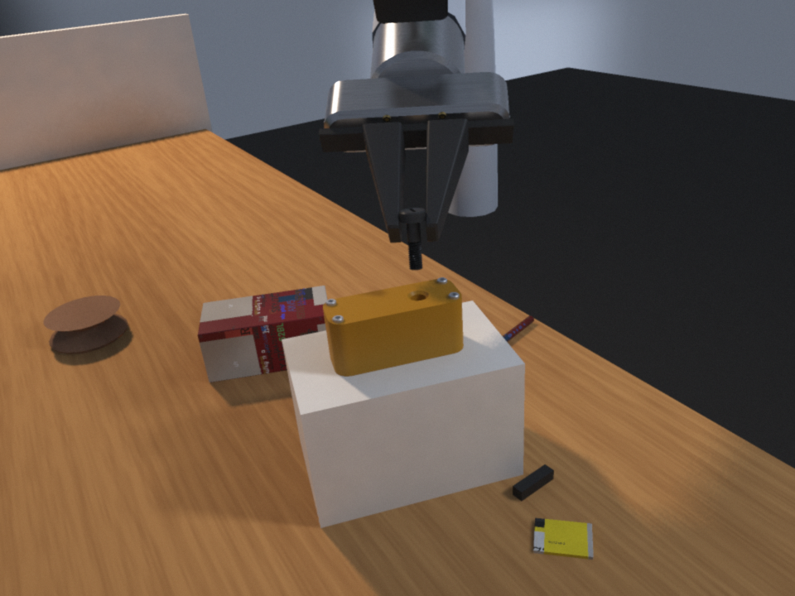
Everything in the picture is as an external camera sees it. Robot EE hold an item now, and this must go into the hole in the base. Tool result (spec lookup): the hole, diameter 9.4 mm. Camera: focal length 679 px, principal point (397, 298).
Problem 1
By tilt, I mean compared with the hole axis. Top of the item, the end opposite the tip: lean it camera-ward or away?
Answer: Camera-ward
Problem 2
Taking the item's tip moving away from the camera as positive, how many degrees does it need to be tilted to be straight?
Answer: 10°
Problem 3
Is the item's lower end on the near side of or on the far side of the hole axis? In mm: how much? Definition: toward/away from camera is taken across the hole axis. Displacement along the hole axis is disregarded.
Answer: 1.2 mm to the near side
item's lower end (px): (416, 268)
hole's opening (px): (418, 295)
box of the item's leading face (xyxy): [409, 266, 422, 270]
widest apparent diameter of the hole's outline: 16 px
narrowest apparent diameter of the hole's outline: 7 px
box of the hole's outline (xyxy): [410, 291, 425, 299]
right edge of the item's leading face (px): (422, 268)
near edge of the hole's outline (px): (418, 299)
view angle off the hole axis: 62°
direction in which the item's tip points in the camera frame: [0.07, 0.95, 0.31]
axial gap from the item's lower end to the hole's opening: 18.3 mm
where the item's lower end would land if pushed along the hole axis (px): (418, 296)
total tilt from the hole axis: 10°
